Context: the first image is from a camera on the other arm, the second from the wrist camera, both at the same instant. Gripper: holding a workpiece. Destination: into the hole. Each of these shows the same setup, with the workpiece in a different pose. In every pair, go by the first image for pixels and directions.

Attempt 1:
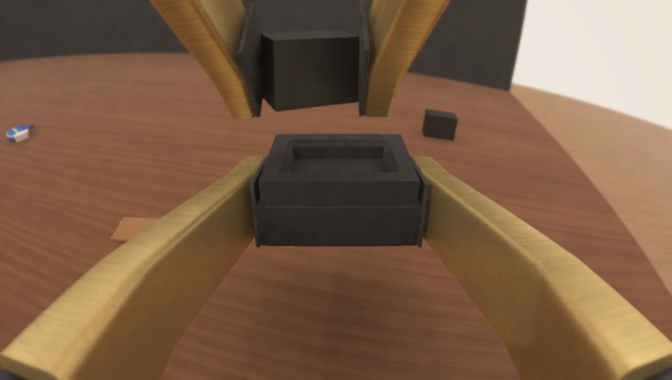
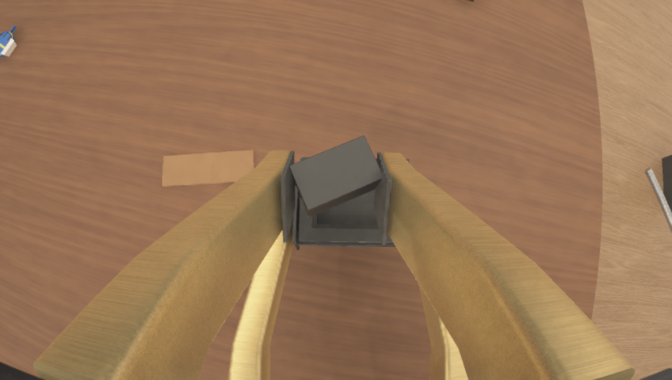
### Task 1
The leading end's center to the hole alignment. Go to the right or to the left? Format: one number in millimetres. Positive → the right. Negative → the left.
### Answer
9.6
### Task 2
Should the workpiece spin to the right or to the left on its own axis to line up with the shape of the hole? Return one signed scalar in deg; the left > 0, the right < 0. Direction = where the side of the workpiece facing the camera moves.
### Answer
25
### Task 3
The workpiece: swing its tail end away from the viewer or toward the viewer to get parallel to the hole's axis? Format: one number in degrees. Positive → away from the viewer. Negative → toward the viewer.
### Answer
0
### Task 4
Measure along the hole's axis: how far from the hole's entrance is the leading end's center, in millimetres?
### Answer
18.6 mm

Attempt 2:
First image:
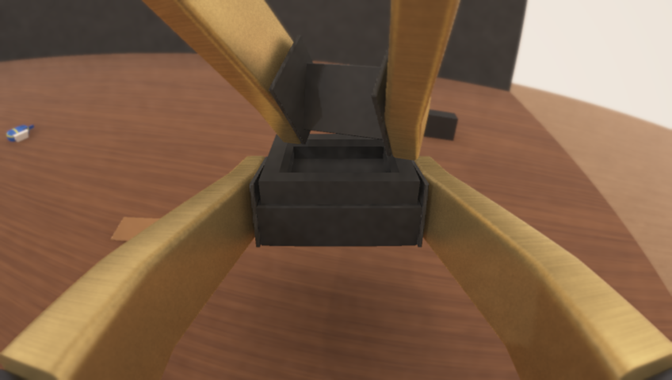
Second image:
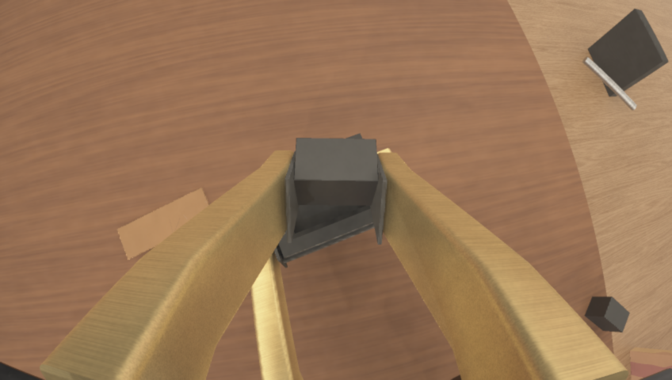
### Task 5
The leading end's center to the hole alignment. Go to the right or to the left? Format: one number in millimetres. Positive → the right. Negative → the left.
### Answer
-4.3
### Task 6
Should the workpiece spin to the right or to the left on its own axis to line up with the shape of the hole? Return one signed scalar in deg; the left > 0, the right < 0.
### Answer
-23
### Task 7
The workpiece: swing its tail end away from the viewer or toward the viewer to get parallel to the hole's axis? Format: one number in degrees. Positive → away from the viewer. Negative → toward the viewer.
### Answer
-13
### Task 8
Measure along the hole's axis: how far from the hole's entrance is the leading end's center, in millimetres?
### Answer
8.6 mm

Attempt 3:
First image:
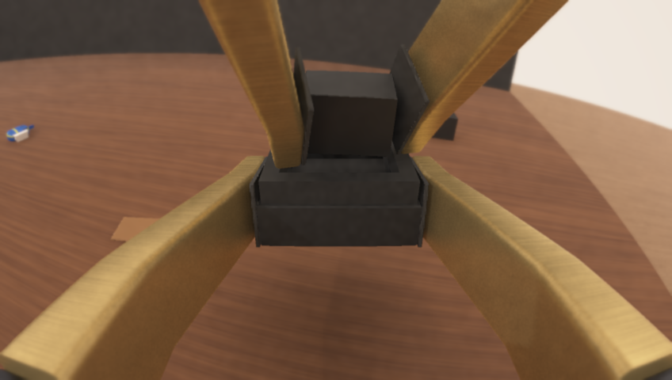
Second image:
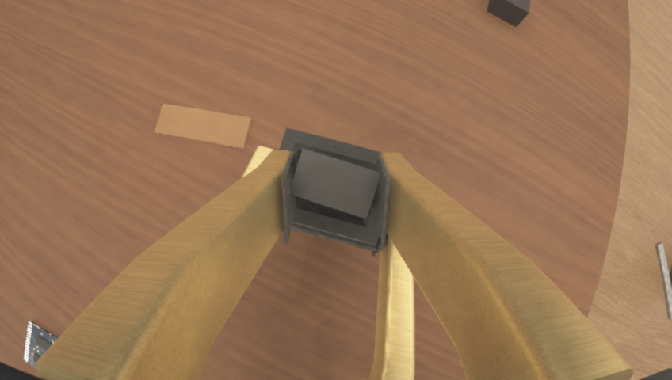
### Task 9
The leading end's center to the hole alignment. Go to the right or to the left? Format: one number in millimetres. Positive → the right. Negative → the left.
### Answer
-2.6
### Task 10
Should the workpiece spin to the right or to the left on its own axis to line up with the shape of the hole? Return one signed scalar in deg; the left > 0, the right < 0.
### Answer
-2
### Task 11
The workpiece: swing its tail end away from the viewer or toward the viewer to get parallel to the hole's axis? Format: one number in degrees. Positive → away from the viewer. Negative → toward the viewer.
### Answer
13
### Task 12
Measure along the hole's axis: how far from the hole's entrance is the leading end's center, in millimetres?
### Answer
5.3 mm

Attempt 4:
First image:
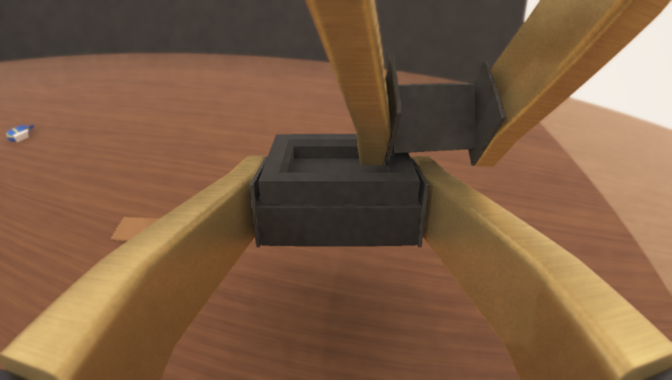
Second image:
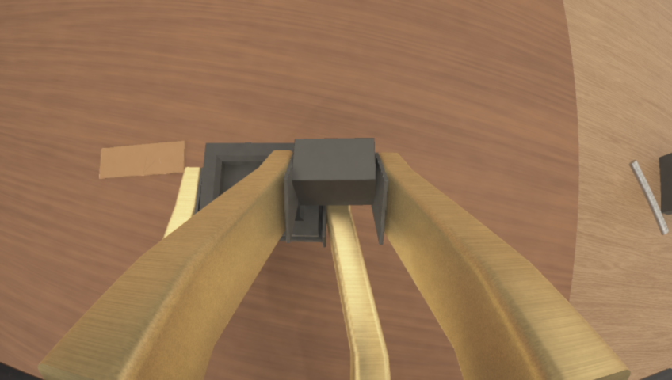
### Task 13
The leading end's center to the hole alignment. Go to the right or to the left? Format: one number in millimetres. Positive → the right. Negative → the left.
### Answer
-30.7
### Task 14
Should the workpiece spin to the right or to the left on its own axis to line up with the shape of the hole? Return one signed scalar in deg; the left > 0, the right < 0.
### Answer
0
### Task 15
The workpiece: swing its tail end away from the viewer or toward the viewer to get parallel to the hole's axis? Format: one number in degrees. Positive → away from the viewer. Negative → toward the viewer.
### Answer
-13
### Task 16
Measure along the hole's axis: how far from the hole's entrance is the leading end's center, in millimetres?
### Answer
3.0 mm

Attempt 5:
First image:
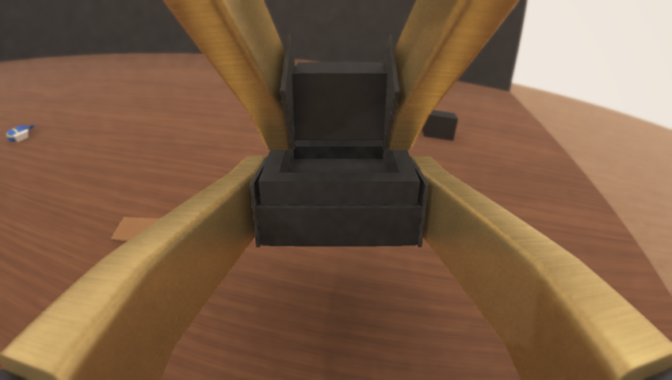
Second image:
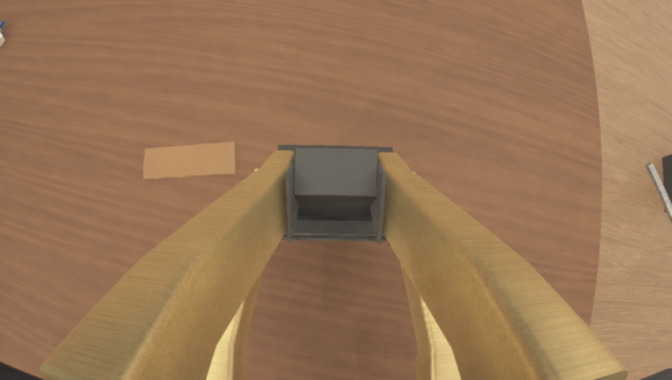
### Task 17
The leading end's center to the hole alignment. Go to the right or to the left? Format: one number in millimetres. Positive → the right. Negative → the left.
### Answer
0.0
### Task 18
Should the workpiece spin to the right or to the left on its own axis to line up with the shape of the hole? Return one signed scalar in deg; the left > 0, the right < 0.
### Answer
0
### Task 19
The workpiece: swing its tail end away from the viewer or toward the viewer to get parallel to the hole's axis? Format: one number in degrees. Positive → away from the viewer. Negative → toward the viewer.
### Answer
0
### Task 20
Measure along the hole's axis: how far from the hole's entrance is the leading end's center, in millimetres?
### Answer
8.6 mm

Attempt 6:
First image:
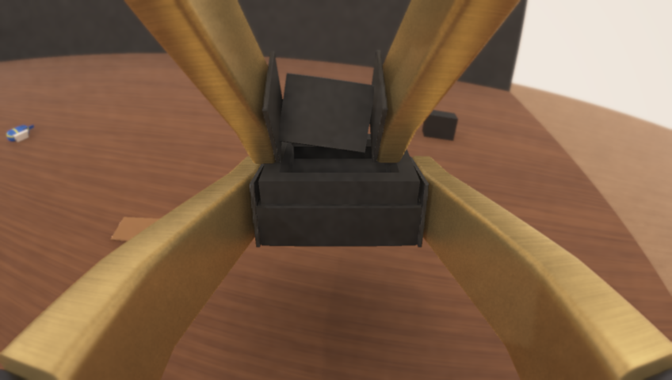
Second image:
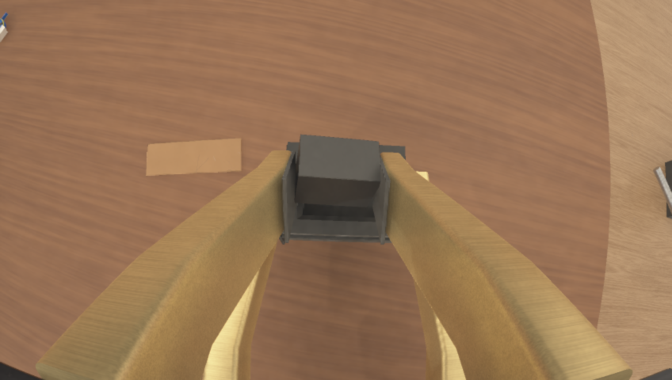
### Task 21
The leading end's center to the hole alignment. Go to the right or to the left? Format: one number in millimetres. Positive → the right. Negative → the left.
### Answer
5.8
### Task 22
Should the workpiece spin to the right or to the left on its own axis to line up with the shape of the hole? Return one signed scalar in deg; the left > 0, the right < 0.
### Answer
1
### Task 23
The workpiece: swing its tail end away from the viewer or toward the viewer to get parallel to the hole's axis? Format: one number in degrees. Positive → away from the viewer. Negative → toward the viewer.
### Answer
-15
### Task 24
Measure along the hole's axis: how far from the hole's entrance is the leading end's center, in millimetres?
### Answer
4.2 mm
